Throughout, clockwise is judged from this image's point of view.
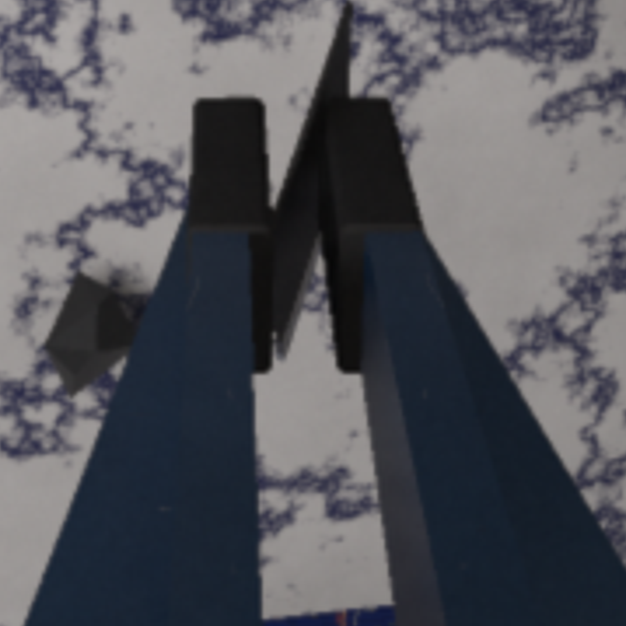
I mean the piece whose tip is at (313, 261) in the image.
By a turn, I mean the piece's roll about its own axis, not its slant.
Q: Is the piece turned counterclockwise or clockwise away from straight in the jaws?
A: clockwise
